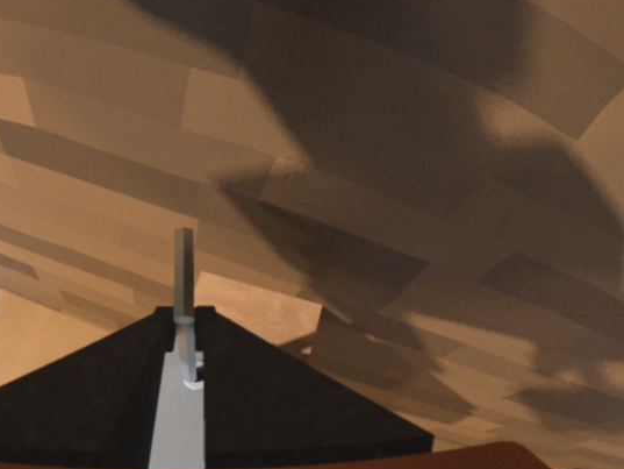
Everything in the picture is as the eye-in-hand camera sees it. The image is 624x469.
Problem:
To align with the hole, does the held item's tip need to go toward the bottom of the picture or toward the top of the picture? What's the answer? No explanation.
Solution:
up
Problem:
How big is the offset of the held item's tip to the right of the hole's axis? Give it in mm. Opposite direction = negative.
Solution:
-3.4
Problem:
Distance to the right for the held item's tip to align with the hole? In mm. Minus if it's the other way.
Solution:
3.4
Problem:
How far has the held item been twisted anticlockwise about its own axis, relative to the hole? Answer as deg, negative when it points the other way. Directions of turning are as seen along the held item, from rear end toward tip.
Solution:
20
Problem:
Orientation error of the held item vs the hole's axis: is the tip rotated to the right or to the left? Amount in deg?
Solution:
left, 3°
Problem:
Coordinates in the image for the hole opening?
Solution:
(197, 374)
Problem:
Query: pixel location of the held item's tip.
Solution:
(189, 376)
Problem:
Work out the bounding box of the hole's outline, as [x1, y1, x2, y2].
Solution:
[189, 367, 205, 382]
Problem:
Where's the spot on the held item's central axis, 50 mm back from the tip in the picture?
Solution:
(186, 337)
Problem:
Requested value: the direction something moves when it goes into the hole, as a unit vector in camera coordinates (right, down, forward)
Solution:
[0.05, 0.47, 0.88]
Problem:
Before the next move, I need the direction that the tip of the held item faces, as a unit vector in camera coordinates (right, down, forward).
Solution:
[0.01, 0.48, 0.87]
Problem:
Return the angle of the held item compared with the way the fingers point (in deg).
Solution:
36°
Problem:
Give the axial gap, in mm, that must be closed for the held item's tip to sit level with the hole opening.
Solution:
Can't tell exactly when looking along the axis: about 0 to 10 mm. A look from the side would settle it.
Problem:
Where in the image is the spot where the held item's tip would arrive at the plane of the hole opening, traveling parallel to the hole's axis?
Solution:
(189, 377)
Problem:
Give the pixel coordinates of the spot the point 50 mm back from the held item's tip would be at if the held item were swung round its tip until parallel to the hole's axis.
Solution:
(179, 339)
